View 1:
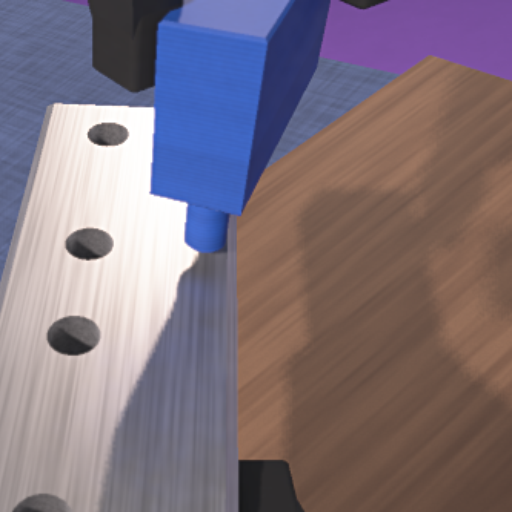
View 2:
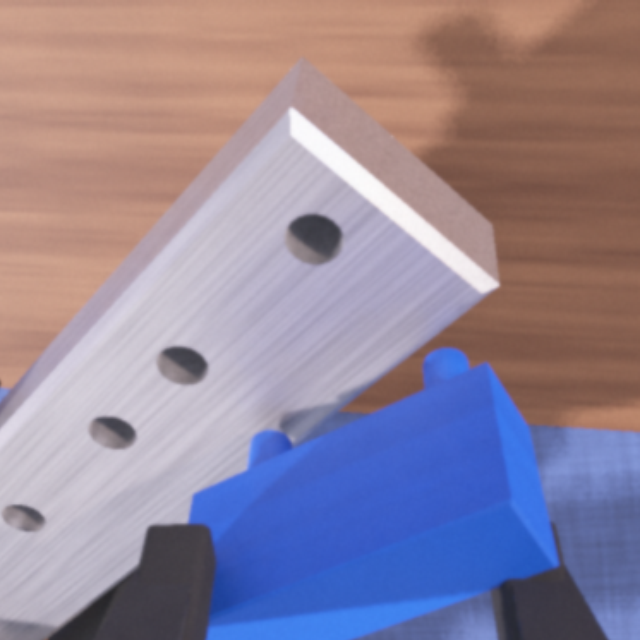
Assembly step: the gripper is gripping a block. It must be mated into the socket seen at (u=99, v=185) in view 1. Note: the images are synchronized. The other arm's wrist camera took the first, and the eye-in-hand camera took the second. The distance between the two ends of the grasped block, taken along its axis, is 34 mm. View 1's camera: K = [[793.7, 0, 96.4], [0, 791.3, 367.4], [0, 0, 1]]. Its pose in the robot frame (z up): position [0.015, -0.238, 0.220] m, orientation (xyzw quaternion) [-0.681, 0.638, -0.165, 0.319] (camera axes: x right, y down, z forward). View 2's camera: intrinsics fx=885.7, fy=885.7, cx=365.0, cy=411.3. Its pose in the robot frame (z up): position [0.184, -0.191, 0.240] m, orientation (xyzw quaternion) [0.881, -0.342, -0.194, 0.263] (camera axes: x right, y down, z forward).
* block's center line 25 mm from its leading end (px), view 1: (254, 33)
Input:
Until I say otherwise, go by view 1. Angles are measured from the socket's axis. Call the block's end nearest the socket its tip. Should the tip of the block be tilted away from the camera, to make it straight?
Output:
Yes
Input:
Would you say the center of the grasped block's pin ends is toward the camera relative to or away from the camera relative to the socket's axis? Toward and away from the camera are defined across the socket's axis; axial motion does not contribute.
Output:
toward
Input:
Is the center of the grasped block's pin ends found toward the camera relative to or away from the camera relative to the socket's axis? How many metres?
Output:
toward, 0.0021 m
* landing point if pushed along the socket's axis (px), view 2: (355, 397)
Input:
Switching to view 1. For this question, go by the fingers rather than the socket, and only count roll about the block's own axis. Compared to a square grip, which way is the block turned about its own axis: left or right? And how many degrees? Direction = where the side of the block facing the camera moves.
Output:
right, 31 degrees
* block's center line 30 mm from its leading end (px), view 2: (355, 573)
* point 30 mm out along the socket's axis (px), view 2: (205, 477)
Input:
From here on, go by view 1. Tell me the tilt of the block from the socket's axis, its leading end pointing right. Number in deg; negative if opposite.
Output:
0
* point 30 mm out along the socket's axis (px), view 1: (96, 2)
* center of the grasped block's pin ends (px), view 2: (355, 404)
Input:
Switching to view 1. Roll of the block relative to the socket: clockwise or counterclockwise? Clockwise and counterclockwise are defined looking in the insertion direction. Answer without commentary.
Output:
clockwise
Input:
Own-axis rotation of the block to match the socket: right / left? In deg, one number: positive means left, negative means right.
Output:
-17
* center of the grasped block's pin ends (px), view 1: (232, 191)
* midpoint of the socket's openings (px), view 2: (244, 307)
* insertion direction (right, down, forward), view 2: [0.04, -0.69, 0.72]
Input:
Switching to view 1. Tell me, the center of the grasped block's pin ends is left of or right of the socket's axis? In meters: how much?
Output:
right, 0.0212 m
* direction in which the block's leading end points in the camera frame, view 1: [0.00, 0.69, 0.72]
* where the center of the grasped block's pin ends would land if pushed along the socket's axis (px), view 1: (231, 199)
